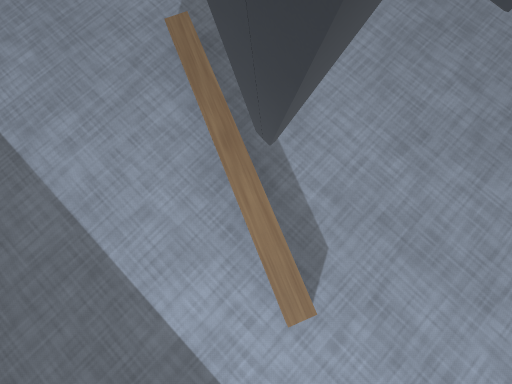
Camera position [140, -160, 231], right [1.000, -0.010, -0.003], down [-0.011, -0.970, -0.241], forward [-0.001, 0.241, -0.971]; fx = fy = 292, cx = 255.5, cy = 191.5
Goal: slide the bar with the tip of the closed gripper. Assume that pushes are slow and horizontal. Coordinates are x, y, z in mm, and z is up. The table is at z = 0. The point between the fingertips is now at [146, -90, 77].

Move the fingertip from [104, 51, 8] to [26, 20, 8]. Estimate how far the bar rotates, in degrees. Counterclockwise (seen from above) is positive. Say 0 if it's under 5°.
21
